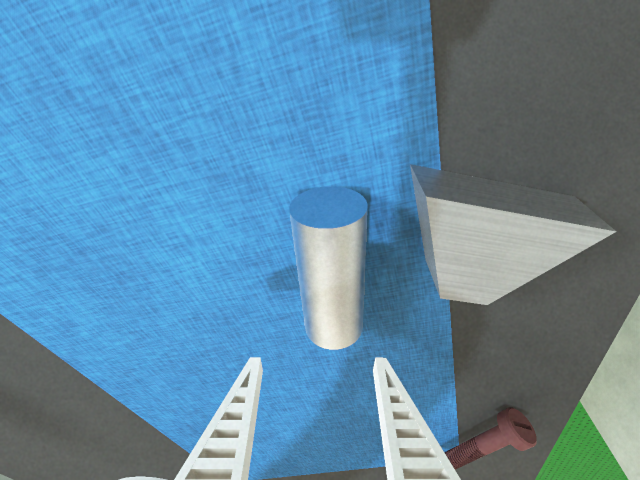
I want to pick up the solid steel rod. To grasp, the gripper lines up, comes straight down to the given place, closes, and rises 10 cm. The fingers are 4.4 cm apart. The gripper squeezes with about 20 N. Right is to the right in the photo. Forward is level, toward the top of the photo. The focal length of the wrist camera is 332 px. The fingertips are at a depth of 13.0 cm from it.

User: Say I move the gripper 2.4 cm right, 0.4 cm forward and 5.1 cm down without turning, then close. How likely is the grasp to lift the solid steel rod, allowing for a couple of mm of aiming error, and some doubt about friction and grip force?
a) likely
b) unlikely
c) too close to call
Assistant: b

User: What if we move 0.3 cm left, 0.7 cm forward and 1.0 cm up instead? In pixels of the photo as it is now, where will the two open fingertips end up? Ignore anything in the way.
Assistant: (246, 379) and (371, 379)

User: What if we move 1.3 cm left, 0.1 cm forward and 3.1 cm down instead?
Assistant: (242, 302) and (337, 302)

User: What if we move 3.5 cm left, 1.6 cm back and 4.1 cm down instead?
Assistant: (207, 309) and (292, 309)

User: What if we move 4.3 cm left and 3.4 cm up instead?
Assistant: (108, 462) and (249, 462)

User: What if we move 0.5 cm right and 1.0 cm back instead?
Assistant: (276, 377) and (383, 377)

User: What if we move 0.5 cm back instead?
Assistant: (263, 371) and (372, 371)

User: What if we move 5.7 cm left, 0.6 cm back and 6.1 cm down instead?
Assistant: (173, 269) and (254, 269)

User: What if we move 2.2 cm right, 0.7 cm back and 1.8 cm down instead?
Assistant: (317, 336) and (416, 336)
